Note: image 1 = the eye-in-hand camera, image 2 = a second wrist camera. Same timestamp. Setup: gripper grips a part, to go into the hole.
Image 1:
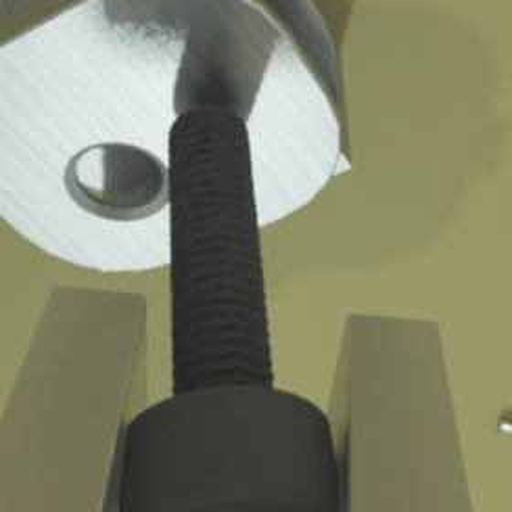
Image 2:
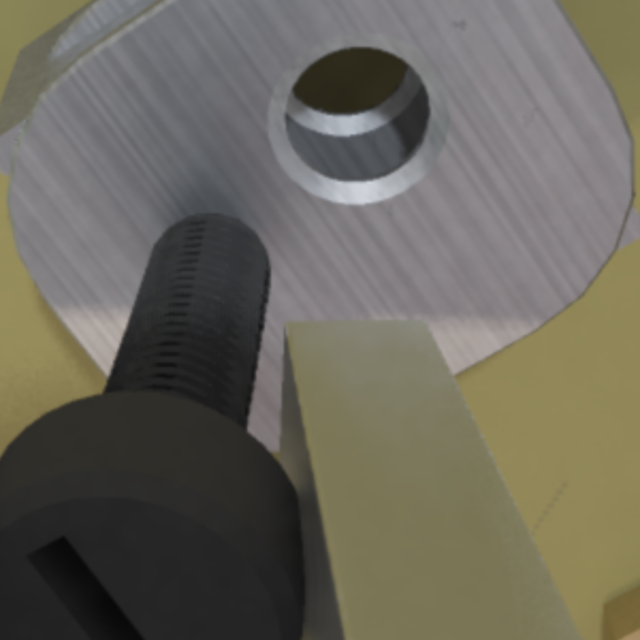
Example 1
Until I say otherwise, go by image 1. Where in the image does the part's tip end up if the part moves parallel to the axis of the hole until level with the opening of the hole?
[209, 119]

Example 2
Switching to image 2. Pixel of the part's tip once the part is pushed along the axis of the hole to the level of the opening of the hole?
[211, 253]

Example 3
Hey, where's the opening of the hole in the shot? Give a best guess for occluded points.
[358, 120]

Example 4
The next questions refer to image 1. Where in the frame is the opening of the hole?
[118, 183]

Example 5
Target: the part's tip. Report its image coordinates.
[208, 134]

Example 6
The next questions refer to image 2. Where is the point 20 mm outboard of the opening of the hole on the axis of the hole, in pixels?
[380, 221]

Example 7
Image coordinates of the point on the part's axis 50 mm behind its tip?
[119, 630]

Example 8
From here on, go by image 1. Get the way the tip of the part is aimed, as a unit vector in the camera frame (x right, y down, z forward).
[-0.10, -0.74, 0.66]

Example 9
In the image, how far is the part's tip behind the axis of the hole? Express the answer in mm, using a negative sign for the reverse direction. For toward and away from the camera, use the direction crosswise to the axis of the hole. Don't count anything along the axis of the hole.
-12.6

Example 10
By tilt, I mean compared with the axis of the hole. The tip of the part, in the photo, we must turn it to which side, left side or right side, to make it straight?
right

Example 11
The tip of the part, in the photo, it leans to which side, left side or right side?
left

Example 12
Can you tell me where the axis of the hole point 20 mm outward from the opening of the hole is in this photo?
[99, 302]

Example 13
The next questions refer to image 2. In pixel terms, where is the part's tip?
[210, 268]

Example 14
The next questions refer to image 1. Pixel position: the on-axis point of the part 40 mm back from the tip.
[226, 431]

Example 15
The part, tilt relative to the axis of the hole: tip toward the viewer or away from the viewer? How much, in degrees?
Toward, 2 degrees

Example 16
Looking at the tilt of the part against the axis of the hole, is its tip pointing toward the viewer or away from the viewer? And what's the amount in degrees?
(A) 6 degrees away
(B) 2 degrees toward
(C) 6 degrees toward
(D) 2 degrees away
B

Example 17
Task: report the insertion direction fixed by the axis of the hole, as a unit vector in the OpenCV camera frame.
[-0.02, -0.71, 0.71]
